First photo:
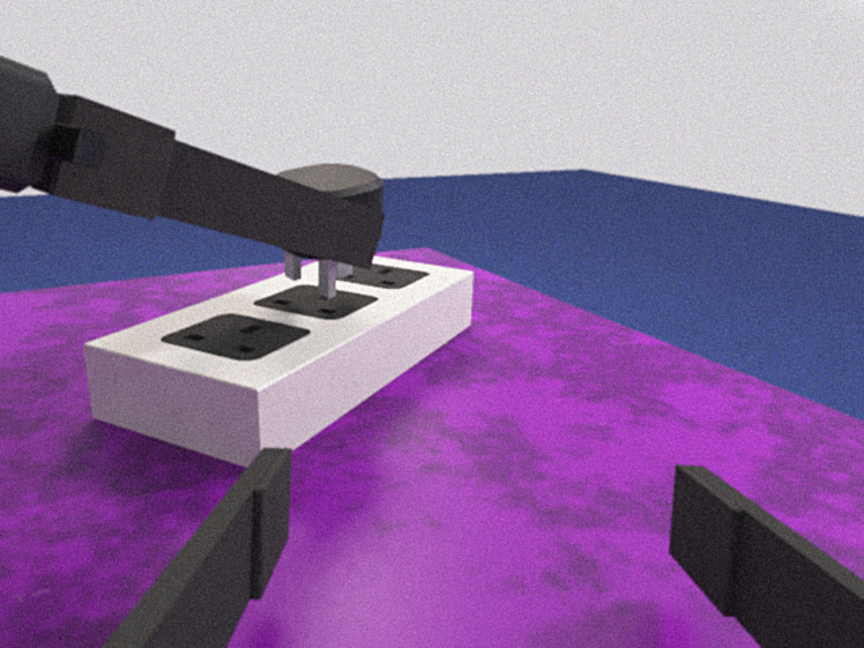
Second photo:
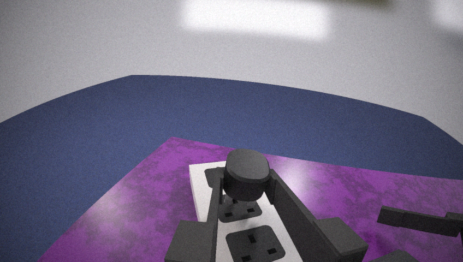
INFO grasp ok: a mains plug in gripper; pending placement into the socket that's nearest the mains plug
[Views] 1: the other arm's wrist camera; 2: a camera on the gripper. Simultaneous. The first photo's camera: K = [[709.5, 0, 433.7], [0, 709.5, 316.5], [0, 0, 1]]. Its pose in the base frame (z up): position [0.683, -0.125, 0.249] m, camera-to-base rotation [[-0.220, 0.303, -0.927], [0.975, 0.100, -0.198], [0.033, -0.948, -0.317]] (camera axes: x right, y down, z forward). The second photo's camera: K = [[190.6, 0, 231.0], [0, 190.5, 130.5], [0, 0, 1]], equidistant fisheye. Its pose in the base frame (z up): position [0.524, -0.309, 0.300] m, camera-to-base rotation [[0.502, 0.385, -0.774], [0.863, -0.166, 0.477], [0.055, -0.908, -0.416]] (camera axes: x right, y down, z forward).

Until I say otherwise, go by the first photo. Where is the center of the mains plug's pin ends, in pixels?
(328, 280)

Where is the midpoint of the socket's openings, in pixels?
(317, 300)

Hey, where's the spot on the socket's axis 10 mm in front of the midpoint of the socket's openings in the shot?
(316, 277)

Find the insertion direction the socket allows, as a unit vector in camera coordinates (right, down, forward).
[-0.03, 0.95, 0.32]

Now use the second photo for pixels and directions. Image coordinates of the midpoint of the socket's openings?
(236, 205)

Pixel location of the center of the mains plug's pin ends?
(238, 196)

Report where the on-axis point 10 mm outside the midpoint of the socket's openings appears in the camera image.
(237, 198)

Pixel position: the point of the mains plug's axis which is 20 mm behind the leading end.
(243, 182)

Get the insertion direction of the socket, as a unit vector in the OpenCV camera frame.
[-0.06, 0.91, 0.42]

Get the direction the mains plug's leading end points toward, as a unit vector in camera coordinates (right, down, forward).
[-0.17, 0.85, 0.49]

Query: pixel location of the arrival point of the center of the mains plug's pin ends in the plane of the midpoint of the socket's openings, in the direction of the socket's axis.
(238, 202)

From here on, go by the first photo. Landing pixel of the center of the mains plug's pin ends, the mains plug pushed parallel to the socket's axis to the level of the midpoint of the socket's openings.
(328, 299)

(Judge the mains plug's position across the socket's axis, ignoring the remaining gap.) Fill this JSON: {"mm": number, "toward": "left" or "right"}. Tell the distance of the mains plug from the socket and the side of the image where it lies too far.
{"mm": 4.6, "toward": "right"}

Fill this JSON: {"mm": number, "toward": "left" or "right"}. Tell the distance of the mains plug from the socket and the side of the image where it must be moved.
{"mm": 4.6, "toward": "left"}

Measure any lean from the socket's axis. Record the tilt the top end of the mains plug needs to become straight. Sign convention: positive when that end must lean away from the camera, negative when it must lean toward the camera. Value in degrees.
9°

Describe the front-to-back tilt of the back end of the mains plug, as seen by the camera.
Leaning toward the camera

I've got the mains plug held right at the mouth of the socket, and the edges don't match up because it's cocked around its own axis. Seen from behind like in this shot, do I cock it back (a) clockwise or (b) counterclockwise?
b

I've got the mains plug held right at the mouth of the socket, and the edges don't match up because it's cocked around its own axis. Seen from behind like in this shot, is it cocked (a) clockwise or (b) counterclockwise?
a

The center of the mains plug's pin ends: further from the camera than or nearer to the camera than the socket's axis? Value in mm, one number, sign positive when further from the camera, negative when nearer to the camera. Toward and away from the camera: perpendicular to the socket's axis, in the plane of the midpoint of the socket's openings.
1.9

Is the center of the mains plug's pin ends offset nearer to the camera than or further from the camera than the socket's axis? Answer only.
Further

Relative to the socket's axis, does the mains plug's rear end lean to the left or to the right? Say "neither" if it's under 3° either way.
neither
